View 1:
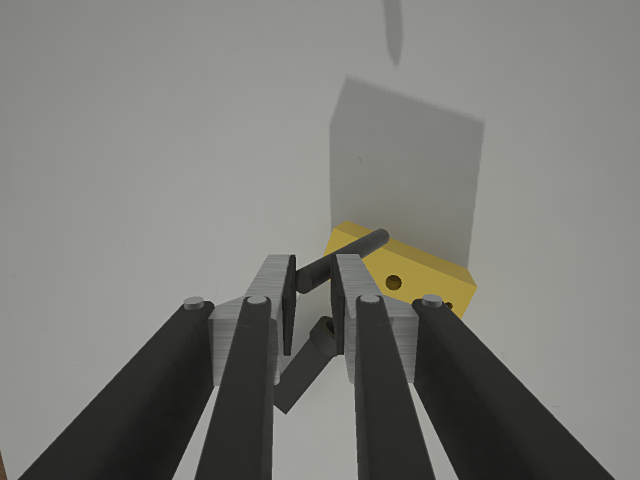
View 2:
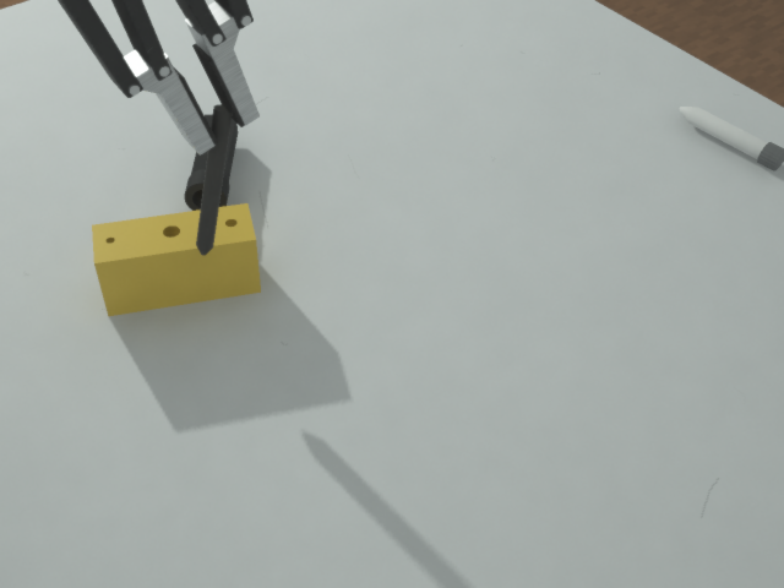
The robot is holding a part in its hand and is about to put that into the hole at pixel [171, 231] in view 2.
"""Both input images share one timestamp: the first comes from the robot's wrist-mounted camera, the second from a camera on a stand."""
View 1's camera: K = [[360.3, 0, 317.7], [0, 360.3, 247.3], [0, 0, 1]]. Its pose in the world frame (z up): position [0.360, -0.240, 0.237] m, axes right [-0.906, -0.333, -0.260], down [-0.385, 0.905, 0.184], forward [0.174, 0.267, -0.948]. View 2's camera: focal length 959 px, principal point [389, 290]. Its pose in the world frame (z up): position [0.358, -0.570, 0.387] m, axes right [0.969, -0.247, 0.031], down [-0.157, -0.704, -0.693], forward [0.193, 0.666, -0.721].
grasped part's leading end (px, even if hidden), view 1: [385, 234]
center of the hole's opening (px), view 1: [393, 282]
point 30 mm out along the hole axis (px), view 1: [389, 300]
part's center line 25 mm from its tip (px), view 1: [366, 245]
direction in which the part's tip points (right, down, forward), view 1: [0.52, -0.24, 0.82]
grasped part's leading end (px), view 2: [203, 254]
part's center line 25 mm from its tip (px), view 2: [209, 211]
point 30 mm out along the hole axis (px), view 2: [163, 187]
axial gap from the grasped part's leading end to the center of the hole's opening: 3 mm
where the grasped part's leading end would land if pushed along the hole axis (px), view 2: [204, 258]
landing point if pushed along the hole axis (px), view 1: [385, 233]
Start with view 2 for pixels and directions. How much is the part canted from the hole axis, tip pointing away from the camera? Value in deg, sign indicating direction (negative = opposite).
-10
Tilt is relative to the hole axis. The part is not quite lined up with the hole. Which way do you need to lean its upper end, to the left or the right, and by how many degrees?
To the left, 14°
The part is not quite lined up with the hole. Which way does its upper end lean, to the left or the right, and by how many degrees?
To the right, 14°
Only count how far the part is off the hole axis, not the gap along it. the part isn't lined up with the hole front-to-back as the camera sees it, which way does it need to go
back, away from the camera
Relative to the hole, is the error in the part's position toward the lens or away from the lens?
Toward the lens
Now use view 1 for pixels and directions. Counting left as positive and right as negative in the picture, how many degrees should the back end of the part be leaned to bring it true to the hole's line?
-16°
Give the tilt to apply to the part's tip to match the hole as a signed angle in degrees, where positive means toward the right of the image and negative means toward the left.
-16°
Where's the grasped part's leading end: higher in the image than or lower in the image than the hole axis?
higher
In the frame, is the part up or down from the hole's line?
It's up from the line in the frame.
